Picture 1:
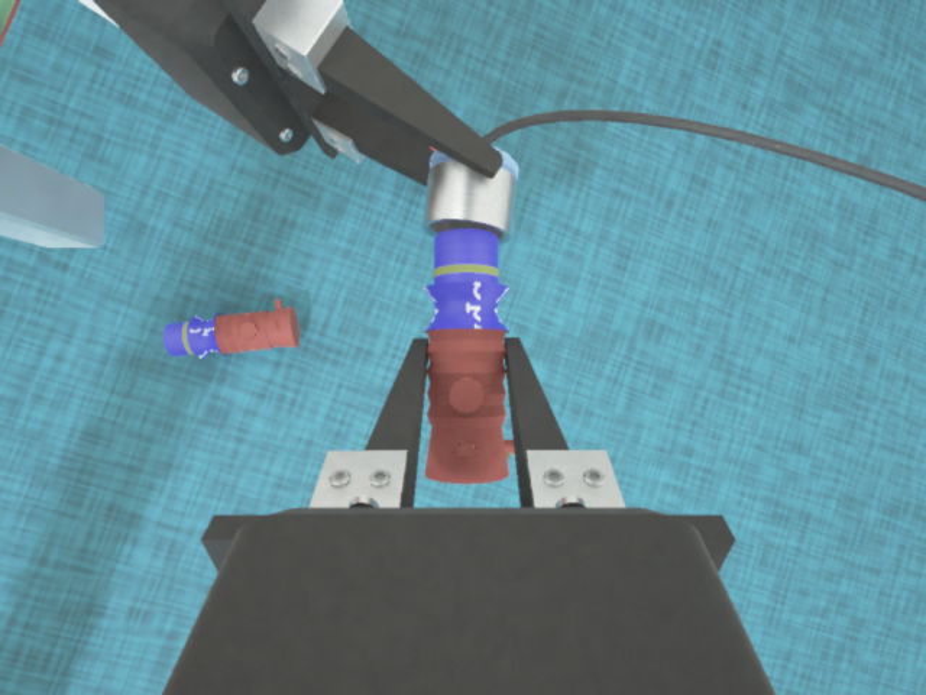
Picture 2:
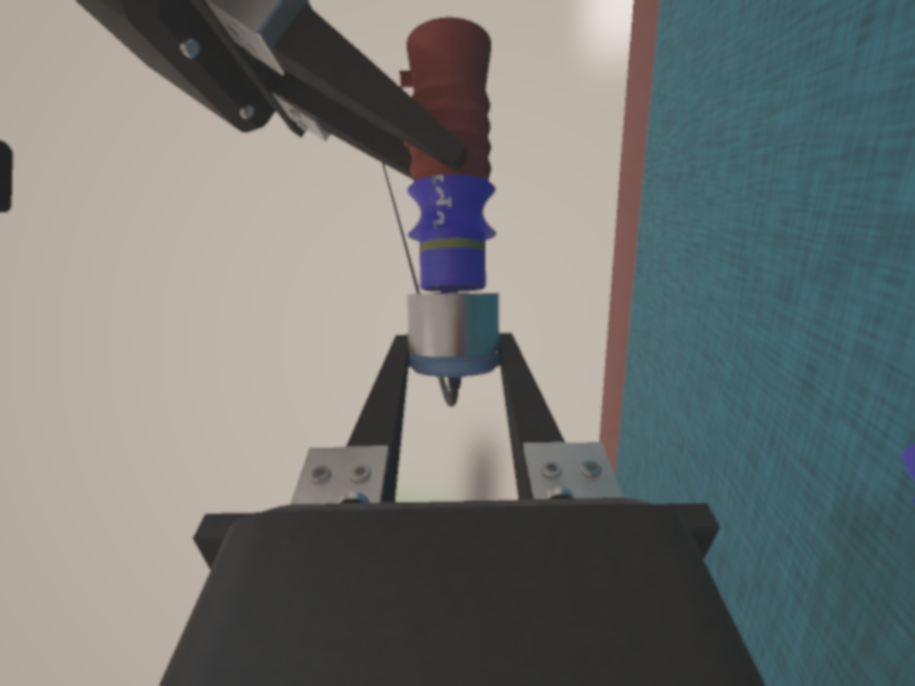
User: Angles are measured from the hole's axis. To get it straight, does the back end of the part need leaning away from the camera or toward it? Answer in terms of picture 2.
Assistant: Toward the camera

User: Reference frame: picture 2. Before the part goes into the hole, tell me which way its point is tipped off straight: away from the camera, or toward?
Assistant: Toward

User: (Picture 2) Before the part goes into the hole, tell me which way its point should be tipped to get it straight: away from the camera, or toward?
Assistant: Away
